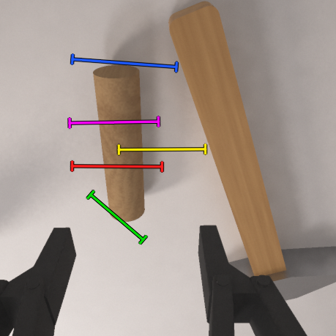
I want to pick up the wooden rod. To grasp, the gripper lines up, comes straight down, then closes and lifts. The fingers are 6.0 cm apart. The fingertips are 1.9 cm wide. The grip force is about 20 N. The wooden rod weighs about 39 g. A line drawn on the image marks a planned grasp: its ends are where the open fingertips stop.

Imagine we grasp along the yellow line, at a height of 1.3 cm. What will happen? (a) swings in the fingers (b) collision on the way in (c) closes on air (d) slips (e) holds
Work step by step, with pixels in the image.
Open fingertips: (118, 149) and (205, 149)
Way in: a finger hits the wooden rod at (117, 171).
Answer: b
